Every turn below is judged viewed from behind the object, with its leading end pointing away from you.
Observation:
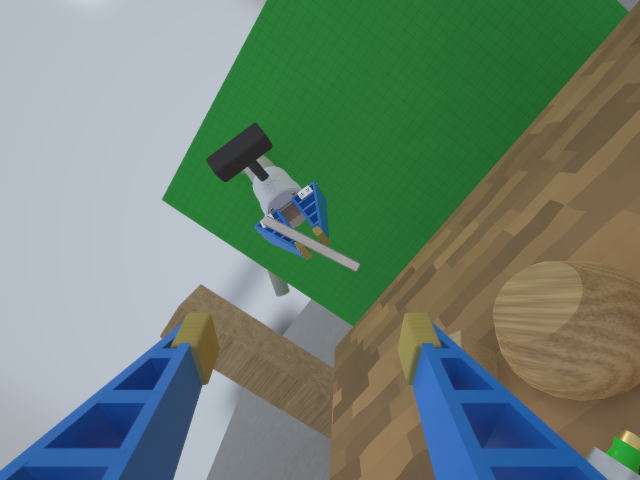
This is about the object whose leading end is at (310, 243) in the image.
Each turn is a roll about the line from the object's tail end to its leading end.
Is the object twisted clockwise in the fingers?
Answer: Yes
